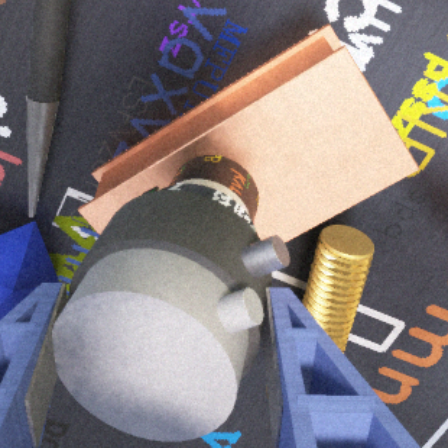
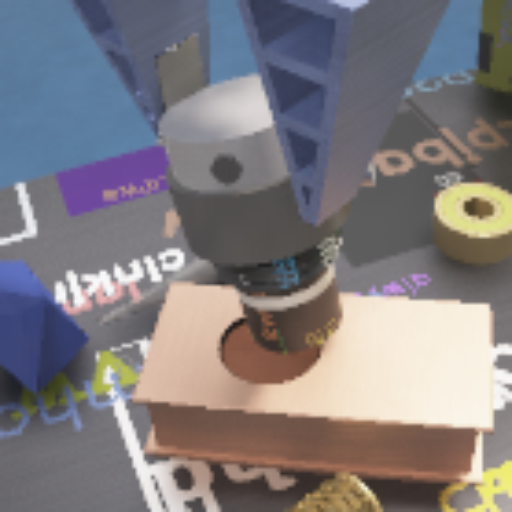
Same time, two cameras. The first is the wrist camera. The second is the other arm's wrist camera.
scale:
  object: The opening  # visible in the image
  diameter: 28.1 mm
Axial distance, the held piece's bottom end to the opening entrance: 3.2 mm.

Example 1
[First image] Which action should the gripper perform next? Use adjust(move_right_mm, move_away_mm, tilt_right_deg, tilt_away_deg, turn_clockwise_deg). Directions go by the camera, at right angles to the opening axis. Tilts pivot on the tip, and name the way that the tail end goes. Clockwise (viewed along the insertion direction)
adjust(-2.4, 9.2, 13, -1, 0)
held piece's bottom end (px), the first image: (216, 192)
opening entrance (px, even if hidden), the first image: (208, 211)
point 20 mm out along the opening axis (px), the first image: (208, 249)
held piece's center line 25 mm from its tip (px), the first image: (195, 240)
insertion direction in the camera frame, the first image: [0.00, -0.38, 0.93]
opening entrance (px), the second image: (270, 345)
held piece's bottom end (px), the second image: (297, 323)
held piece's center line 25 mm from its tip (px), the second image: (277, 252)
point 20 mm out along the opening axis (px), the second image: (266, 295)
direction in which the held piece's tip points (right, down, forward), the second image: [0.24, 0.80, 0.55]
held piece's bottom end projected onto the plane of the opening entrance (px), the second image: (297, 331)
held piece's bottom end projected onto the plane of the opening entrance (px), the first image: (216, 186)

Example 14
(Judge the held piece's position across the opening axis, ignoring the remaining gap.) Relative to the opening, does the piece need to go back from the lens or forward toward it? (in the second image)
Forward toward the lens, 5.0 mm.

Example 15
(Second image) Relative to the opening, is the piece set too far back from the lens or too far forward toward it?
Too far back from the lens, 5.0 mm.

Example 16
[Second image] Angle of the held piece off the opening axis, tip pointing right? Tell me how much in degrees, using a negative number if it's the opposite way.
10.2

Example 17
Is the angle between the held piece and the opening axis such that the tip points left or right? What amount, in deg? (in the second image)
right, 10.2°

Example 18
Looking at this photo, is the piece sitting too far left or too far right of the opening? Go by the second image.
It's sitting too far right.

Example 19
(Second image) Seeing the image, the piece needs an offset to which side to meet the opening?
The left
